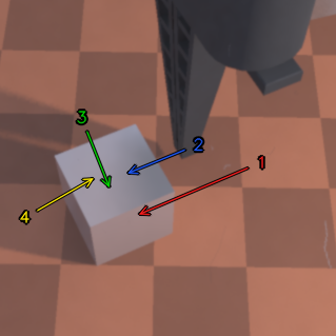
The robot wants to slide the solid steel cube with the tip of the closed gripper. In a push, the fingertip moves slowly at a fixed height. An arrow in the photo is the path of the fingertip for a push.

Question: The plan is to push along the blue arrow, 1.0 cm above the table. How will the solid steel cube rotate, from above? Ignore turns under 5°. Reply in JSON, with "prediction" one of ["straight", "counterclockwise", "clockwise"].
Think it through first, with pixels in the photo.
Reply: The push goes from (184, 149) to (129, 172).
In the photo, it goes mostly left.
The center of mass is at (115, 196). Projected to the push's height, it's at (117, 207).
The push's line passes above the center of mass.
Pushing left, above the center of mass, turns it counterclockwise.
Answer: {"prediction": "counterclockwise"}
